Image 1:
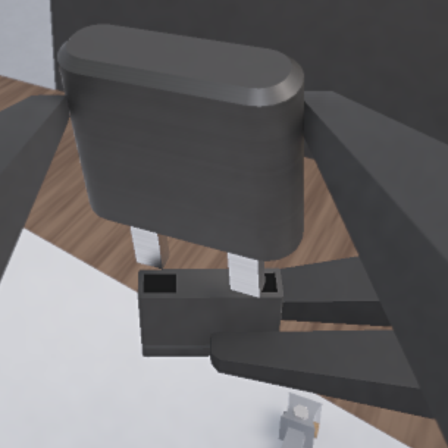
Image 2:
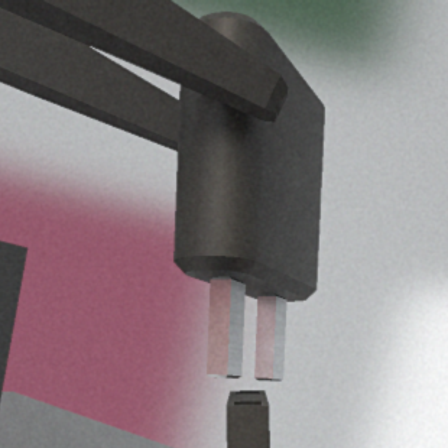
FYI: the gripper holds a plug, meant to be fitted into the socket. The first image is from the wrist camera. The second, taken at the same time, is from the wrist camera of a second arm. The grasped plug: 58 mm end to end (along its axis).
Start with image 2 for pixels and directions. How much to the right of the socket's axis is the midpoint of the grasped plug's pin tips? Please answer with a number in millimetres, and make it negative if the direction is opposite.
0.2
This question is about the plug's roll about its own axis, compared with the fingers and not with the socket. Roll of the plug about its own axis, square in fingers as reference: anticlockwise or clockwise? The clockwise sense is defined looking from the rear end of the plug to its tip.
clockwise
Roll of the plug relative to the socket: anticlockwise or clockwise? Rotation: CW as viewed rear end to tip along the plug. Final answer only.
clockwise
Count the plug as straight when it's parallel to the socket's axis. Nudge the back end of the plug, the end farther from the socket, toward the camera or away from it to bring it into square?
Toward the camera
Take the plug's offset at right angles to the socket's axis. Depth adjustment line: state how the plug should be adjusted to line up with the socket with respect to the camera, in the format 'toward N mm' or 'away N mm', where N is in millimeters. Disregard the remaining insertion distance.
toward 2.3 mm
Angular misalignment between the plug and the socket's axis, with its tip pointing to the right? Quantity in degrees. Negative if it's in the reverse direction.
-3.2
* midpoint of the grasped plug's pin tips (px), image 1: [199, 273]
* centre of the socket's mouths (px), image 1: [209, 283]
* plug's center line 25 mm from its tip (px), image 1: [189, 191]
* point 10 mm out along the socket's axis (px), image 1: [210, 254]
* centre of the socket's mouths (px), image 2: [247, 397]
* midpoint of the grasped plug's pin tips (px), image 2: [248, 379]
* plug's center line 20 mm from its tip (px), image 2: [252, 274]
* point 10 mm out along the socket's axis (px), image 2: [246, 344]
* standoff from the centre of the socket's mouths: 3.2 mm
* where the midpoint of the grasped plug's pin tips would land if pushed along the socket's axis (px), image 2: [248, 396]
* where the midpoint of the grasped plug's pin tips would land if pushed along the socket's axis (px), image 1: [199, 282]
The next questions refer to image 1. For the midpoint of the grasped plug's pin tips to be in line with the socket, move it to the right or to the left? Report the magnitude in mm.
right, 2.3 mm
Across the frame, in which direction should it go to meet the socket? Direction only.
right
